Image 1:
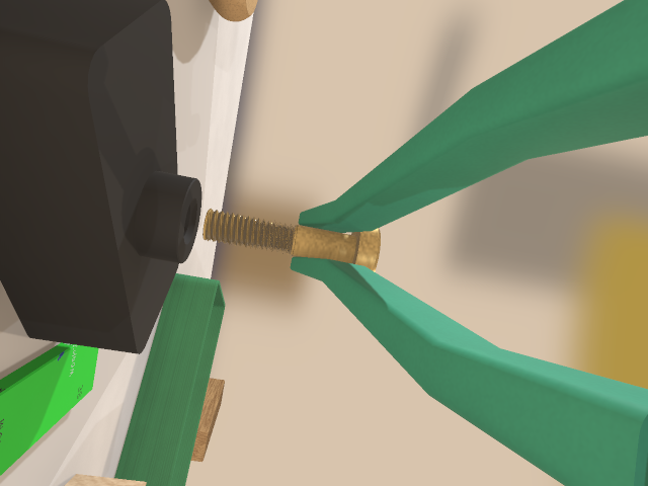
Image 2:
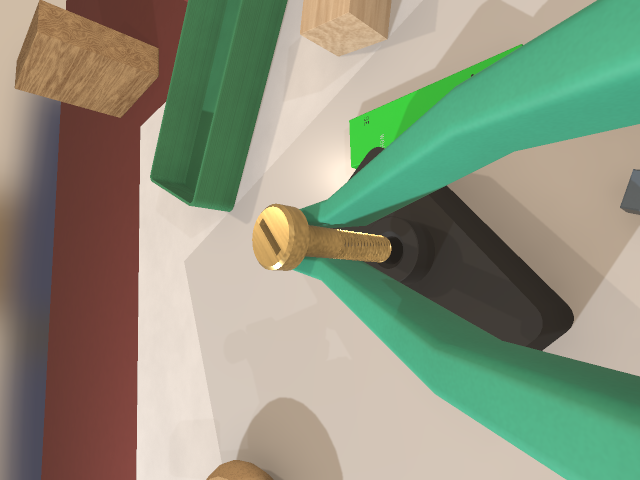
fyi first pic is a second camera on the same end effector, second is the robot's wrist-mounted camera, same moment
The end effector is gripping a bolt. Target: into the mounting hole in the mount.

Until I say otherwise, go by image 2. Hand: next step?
It's lined up and straight, so guide it straight in.
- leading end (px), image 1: (206,224)
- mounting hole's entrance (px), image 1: (190,221)
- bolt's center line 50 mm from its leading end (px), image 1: (342,249)
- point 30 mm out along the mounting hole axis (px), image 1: (273,236)
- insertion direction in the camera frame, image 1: [-0.98, -0.18, -0.11]
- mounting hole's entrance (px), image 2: (388,250)
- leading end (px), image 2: (381,249)
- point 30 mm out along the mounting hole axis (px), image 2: (343,244)
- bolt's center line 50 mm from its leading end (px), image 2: (295,239)
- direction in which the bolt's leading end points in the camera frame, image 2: [0.71, 0.08, 0.70]
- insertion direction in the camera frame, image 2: [0.71, 0.08, 0.70]
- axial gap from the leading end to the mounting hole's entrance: 5.6 mm
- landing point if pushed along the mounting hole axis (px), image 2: (388,250)
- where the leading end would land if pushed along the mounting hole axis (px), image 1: (190,221)
